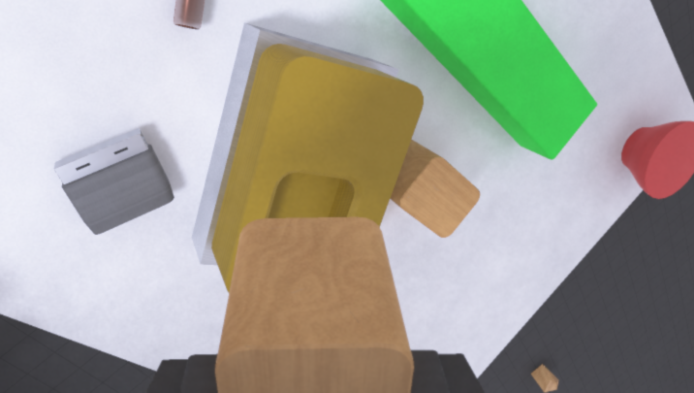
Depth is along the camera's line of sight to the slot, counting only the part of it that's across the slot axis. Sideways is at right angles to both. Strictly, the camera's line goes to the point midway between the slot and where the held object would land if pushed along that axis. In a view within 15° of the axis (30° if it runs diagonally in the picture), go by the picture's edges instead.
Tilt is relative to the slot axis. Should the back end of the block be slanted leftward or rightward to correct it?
It should be slanted rightward.

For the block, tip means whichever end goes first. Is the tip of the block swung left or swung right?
It's swung right.

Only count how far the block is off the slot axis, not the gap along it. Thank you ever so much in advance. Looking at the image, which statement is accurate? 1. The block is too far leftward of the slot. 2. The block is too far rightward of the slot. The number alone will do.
1

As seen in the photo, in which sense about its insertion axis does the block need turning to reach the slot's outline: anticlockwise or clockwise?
clockwise

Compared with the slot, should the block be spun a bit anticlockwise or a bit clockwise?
clockwise

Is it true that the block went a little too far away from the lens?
No

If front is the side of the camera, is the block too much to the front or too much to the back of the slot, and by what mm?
Too much to the front, 32.7 mm.
